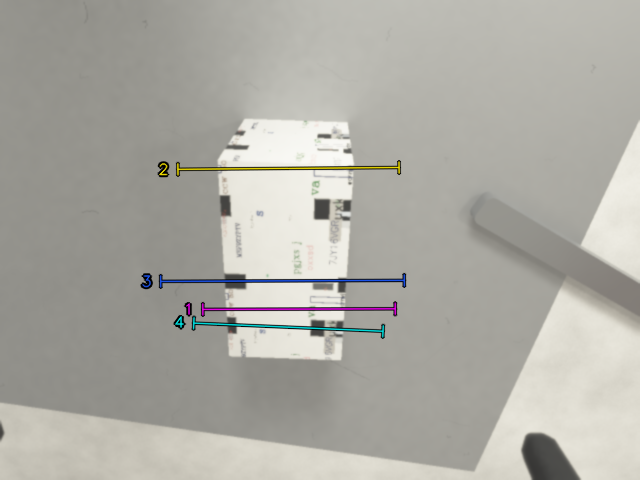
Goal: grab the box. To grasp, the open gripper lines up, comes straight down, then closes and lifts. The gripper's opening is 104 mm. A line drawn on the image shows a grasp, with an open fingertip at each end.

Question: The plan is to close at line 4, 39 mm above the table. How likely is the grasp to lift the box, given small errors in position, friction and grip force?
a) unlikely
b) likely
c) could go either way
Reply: a
